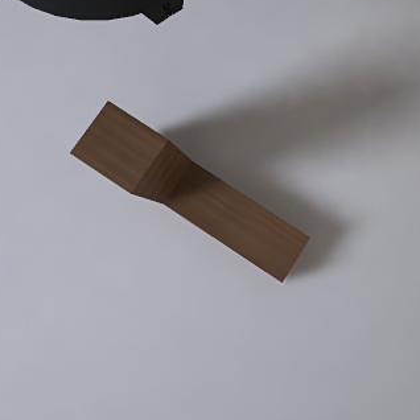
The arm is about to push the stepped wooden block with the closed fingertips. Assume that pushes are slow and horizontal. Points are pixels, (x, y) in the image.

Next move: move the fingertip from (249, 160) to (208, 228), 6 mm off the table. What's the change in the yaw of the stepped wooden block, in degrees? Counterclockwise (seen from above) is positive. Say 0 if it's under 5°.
-40
